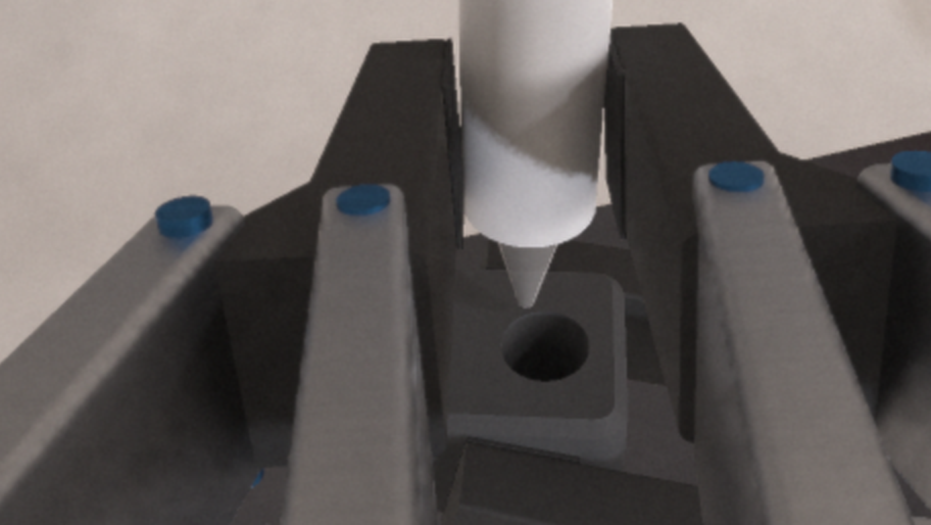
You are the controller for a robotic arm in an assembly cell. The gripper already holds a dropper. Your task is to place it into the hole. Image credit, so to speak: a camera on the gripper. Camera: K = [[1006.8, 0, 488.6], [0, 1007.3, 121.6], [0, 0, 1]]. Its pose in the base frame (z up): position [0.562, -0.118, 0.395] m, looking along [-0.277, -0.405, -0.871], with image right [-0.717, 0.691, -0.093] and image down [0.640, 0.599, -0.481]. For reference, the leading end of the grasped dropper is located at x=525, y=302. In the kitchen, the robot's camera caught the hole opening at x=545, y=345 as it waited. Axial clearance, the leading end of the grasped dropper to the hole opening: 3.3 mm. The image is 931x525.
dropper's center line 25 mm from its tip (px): x=529, y=172
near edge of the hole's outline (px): x=546, y=381
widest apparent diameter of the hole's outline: 89 px
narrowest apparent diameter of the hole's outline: 70 px
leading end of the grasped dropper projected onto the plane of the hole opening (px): x=526, y=317
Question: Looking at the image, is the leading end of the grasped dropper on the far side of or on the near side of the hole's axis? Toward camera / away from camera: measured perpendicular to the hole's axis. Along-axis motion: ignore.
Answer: far side
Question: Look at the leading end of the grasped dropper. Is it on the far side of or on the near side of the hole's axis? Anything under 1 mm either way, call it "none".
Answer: far side
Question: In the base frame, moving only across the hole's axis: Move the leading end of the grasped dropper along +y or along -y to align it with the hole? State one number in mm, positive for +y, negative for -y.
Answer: 5.6
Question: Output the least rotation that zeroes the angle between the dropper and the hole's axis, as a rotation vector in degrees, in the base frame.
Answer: [0, 3, 1]
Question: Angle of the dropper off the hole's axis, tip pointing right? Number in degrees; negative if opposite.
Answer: -2
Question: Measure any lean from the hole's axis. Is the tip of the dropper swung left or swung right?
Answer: It's swung left.
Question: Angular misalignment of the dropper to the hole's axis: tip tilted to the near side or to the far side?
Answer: near side
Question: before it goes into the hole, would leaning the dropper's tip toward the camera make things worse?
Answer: yes
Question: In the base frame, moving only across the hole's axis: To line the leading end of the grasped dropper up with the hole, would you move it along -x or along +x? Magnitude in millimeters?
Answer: 1.5 mm +x
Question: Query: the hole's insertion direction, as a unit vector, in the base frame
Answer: [0.31, 0.25, -0.92]
